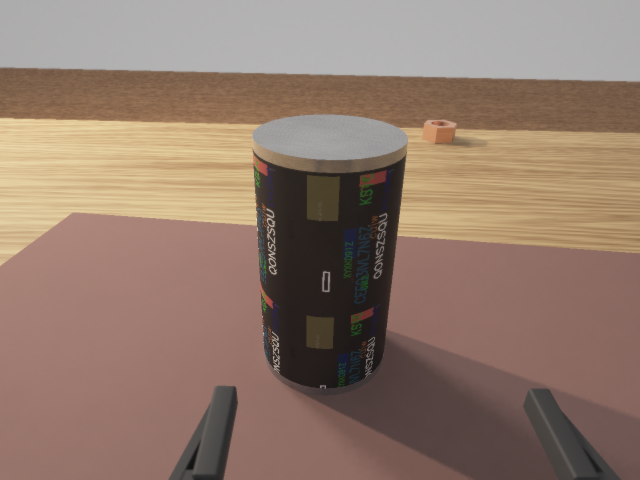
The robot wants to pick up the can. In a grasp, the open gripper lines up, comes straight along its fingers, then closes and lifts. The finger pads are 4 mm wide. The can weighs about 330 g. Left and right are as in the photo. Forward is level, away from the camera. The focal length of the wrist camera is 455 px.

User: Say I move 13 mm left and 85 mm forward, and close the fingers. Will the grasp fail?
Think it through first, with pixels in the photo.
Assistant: Open fingertips: (239, 233) and (415, 235)
Their height above the table: 87 mm
Way in: clear.
The fingers overlap it by 7 mm from their tips.
They meet a corner or a slope.
That's too steep for friction to hold.
Answer: Yes.

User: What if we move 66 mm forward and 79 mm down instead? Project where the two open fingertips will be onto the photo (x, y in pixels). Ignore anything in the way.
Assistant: (272, 403) and (428, 404)

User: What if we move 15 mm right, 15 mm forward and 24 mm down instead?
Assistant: (299, 411) and (534, 413)
